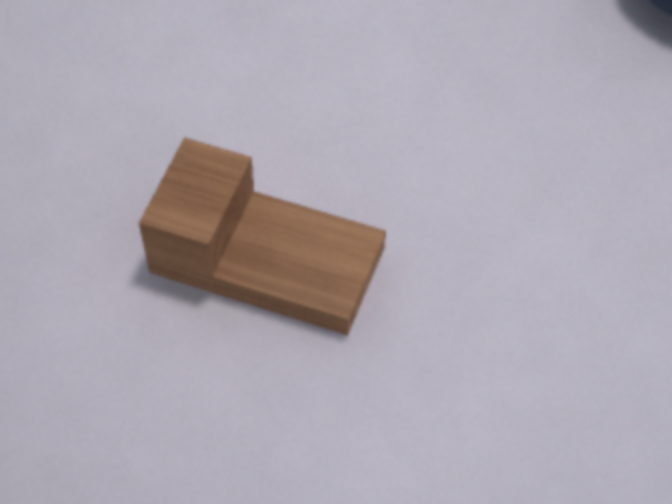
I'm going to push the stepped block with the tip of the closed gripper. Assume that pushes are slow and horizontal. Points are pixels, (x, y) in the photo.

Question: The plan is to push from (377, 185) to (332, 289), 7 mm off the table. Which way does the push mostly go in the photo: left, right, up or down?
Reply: down

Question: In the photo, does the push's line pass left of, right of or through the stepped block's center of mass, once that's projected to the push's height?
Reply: Right of it

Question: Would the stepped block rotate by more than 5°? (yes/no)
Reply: yes
